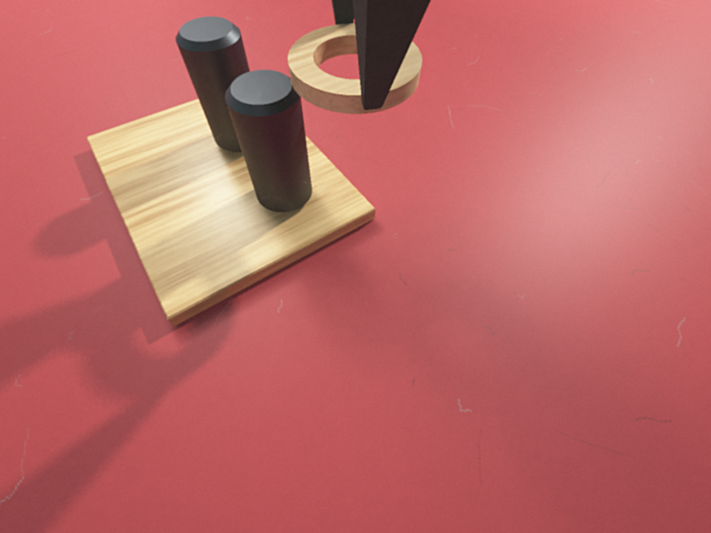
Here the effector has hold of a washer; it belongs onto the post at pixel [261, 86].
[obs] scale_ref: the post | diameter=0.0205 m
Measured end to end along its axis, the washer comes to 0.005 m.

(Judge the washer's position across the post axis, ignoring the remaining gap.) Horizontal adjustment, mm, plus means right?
-25.6 mm
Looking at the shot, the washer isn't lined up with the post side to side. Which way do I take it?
Left
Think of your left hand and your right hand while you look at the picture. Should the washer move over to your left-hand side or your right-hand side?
It should move over to the left-hand side.
